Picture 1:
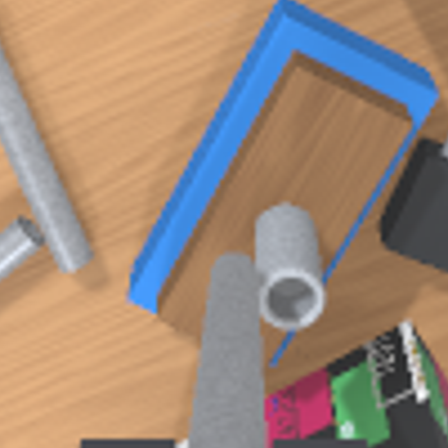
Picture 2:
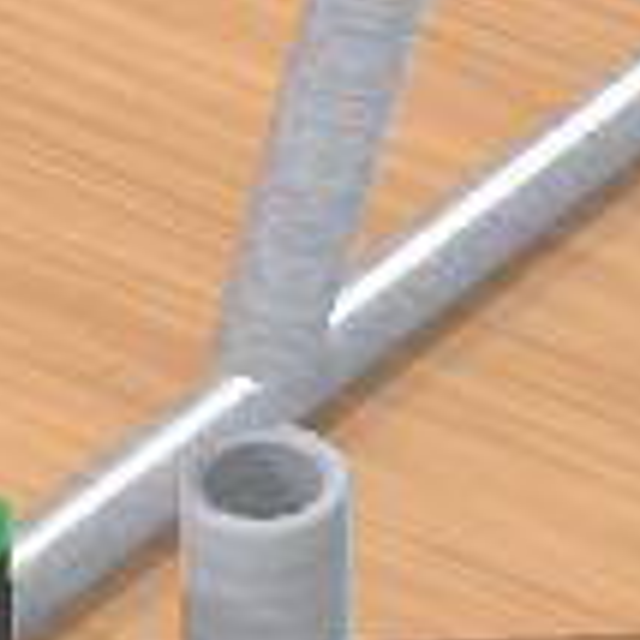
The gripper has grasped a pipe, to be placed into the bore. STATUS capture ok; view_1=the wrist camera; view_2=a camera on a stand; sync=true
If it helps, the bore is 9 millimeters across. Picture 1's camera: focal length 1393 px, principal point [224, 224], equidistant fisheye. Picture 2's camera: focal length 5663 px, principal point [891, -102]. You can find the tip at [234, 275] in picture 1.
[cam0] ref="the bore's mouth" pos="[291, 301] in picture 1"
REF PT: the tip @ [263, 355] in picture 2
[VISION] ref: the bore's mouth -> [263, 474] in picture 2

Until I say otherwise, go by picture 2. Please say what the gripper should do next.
Tilt the pipe's rear end 14° left and 9° to the near side, pivoting on its tip. Shift the pipe 12.3 mm to the near side. Then push it straight in.
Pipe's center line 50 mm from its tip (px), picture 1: [231, 334]
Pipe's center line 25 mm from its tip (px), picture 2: [341, 71]
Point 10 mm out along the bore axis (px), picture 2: [262, 370]
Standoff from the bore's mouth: 1.4 mm
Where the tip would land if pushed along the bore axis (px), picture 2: [263, 369]
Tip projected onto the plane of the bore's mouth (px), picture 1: [234, 271]
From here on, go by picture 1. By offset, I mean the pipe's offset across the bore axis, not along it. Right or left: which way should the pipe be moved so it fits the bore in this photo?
right
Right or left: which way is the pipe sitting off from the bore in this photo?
left
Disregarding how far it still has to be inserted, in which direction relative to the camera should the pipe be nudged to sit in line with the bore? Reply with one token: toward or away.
away
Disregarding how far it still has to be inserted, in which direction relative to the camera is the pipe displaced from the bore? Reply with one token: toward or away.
toward
